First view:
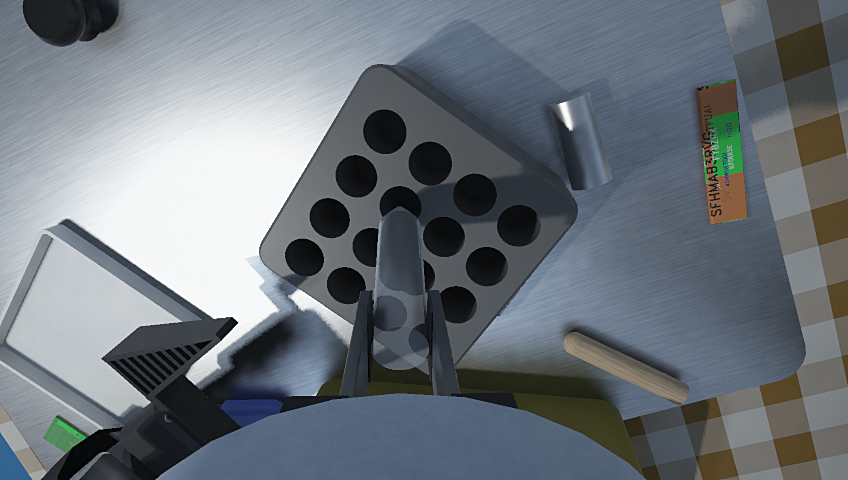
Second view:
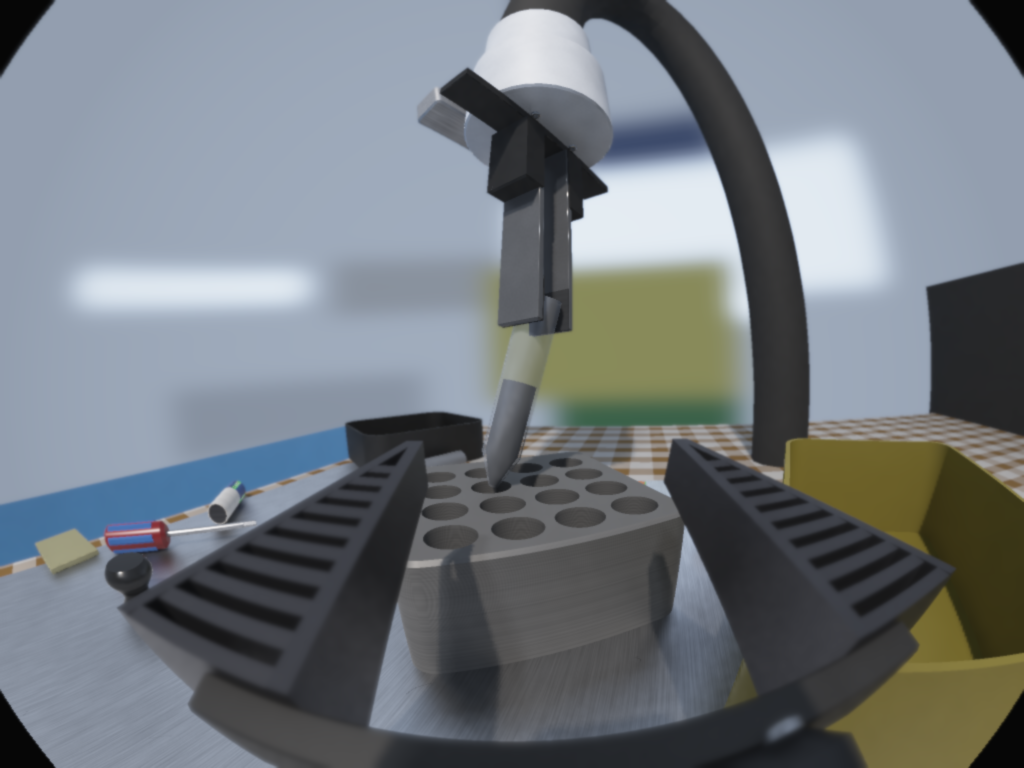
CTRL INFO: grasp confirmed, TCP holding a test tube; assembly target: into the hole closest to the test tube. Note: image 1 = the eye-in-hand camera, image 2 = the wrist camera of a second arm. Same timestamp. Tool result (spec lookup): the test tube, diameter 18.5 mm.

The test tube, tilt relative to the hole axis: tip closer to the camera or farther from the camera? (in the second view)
farther
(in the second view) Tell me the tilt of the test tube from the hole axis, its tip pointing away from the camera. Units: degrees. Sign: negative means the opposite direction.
4
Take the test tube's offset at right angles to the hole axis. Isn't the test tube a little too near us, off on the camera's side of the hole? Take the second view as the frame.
Yes
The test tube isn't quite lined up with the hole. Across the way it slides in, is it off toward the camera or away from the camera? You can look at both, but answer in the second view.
toward
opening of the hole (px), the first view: [400, 207]
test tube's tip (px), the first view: [399, 210]
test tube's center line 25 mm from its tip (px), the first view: [399, 238]
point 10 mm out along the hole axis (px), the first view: [396, 212]
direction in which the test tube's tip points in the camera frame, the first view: [-0.04, -0.53, 0.85]
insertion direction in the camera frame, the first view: [0.12, -0.30, 0.95]
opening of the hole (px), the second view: [491, 486]
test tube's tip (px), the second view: [493, 485]
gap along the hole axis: 0.08 cm
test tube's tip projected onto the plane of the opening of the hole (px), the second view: [493, 487]
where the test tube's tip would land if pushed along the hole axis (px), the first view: [400, 210]
